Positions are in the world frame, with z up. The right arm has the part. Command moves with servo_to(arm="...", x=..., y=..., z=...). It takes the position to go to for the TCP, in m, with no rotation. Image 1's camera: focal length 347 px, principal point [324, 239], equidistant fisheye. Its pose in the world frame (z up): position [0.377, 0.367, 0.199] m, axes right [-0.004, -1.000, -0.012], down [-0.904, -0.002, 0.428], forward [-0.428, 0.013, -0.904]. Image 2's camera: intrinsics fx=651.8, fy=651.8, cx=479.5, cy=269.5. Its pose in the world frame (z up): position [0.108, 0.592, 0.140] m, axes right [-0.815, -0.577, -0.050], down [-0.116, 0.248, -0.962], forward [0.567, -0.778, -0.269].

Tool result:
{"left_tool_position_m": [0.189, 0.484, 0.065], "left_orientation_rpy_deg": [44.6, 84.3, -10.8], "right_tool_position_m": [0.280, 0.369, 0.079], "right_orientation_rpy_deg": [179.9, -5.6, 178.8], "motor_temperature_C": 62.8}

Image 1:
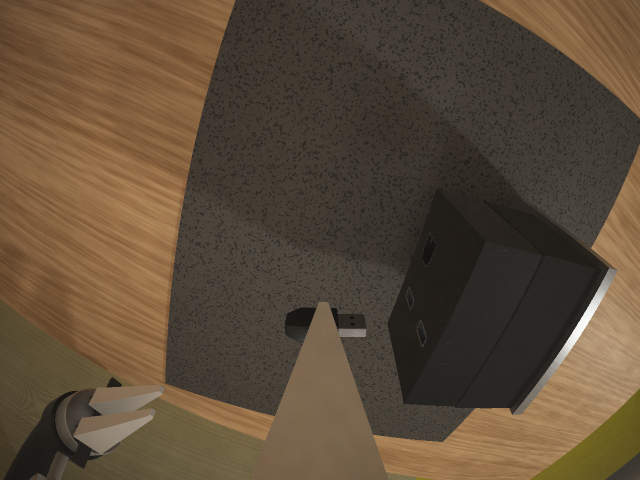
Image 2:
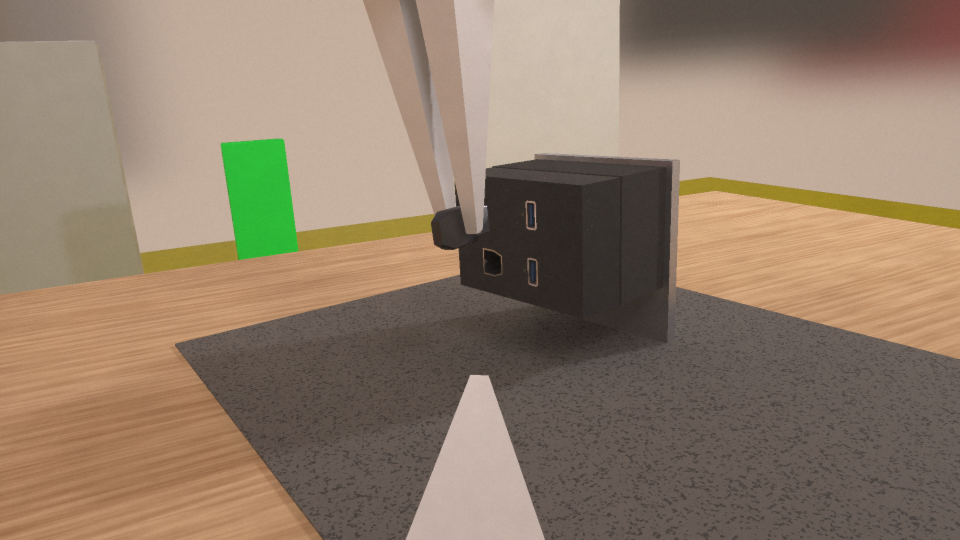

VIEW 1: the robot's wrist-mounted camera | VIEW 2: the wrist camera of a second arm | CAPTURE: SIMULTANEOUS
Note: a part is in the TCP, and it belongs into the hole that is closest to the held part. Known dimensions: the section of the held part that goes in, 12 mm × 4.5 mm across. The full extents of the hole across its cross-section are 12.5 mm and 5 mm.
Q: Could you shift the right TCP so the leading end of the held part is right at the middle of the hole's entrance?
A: servo_to(arm="right", x=0.272, y=0.341, z=0.076)
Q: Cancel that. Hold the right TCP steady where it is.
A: servo_to(arm="right", x=0.280, y=0.369, z=0.079)
